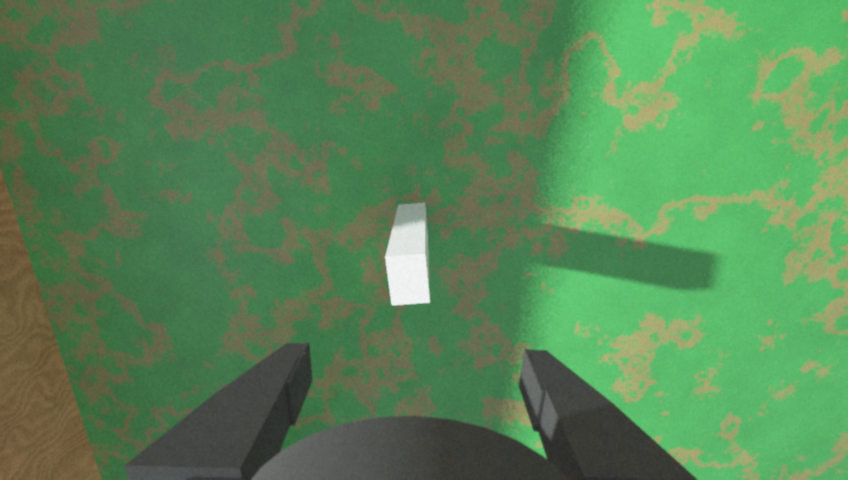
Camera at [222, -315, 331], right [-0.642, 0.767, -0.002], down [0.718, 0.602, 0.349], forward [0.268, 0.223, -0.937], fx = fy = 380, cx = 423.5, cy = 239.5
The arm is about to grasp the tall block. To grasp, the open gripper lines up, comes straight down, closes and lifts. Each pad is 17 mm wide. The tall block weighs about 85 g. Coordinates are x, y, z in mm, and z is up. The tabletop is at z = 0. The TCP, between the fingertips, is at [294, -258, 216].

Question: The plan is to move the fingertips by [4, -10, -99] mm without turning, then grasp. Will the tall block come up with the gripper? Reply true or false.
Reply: true

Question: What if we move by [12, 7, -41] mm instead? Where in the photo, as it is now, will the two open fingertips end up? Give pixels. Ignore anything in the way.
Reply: [333, 330] and [493, 335]

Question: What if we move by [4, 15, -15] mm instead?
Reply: [346, 365] and [531, 370]

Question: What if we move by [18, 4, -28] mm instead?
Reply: [313, 351] and [484, 355]

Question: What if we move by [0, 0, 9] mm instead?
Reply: [303, 379] and [527, 385]
